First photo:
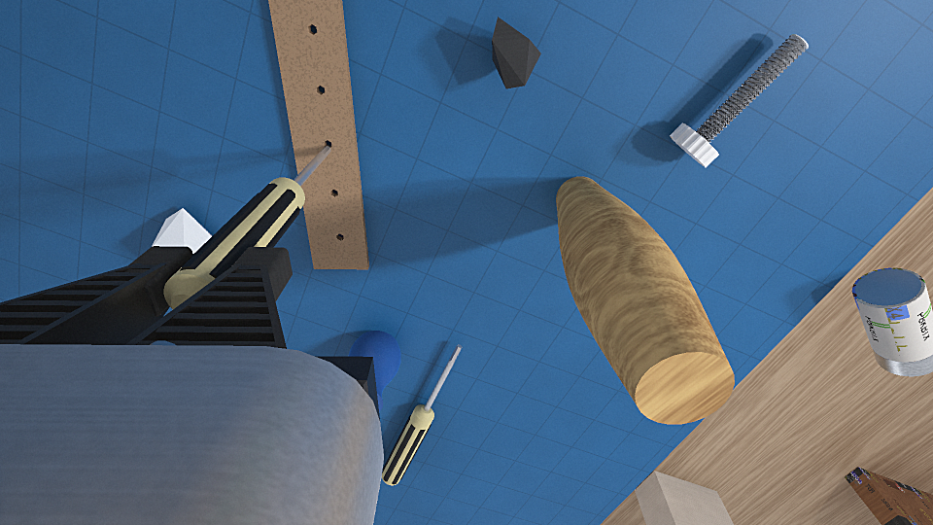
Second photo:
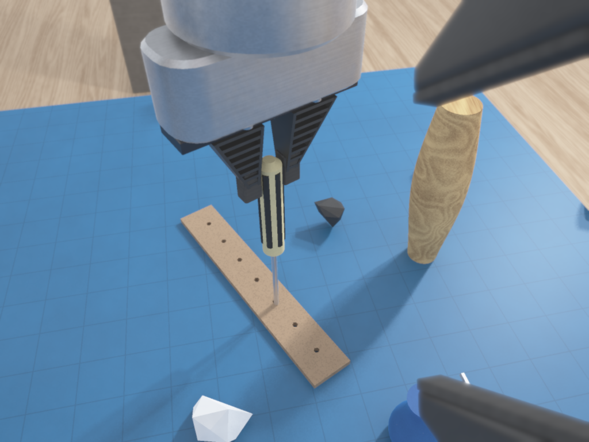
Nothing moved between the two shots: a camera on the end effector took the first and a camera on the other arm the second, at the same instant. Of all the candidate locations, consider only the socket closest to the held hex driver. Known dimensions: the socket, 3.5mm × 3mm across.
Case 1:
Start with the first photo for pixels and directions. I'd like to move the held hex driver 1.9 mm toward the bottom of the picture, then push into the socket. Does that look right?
No. That move goes the wrong way. Move the held hex driver 1.9 mm toward the top of the picture. Then guide it straight in.
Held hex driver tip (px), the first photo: (327, 149)
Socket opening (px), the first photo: (327, 144)
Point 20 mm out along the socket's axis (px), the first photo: (314, 159)
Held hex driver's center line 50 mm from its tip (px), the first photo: (287, 193)
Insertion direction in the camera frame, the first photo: [0.00, -0.49, 0.87]
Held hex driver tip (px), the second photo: (276, 303)
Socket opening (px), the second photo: (275, 301)
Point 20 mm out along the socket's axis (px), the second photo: (274, 281)
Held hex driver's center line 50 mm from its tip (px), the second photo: (273, 250)
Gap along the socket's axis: 0.2 mm
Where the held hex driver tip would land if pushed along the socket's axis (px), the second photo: (276, 303)
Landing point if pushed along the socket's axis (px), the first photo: (327, 149)
